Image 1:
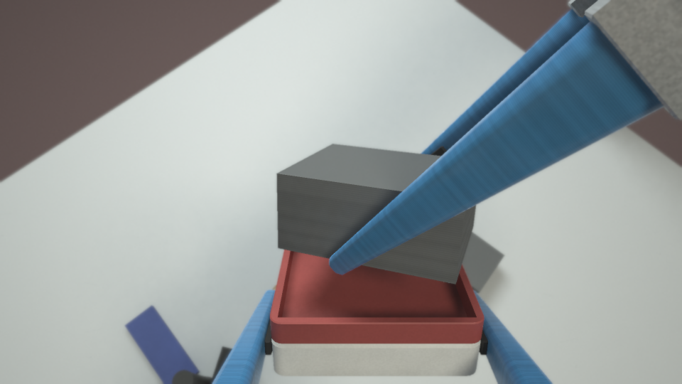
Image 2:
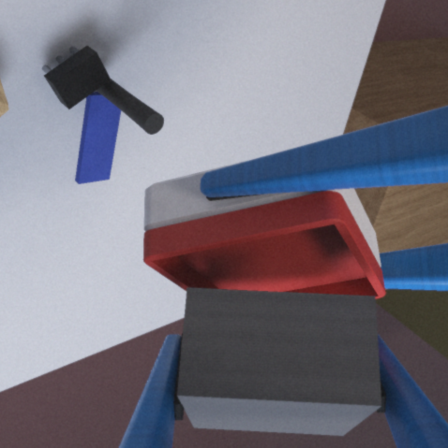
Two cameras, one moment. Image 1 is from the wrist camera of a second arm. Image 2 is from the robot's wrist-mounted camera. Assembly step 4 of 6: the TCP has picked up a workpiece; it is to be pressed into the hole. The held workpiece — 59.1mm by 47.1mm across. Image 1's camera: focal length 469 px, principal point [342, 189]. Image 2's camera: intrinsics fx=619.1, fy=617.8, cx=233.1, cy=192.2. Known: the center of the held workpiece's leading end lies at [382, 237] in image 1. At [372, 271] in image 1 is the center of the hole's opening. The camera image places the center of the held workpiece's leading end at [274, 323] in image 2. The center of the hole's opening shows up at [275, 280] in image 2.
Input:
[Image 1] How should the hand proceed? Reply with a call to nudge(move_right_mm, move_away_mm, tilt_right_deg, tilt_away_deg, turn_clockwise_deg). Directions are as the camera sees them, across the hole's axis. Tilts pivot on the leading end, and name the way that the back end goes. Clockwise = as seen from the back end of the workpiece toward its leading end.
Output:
nudge(-3.1, -0.8, -1, -6, -21)
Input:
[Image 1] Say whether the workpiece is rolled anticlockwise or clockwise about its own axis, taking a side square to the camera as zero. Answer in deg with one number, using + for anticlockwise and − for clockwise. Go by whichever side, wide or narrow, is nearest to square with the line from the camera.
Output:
-15
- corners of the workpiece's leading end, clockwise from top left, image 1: [277, 248], [331, 204], [473, 227], [455, 284]
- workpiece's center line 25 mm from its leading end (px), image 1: [386, 170]
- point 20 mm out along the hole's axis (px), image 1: [373, 223]
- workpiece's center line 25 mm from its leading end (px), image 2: [272, 413]
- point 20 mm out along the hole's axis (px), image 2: [281, 345]
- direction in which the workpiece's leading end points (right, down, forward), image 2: [0.05, -0.89, 0.46]
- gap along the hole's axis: 14 mm
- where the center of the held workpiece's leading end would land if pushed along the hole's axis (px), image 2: [270, 277]
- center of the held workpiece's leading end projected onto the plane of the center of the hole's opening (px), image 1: [380, 270]
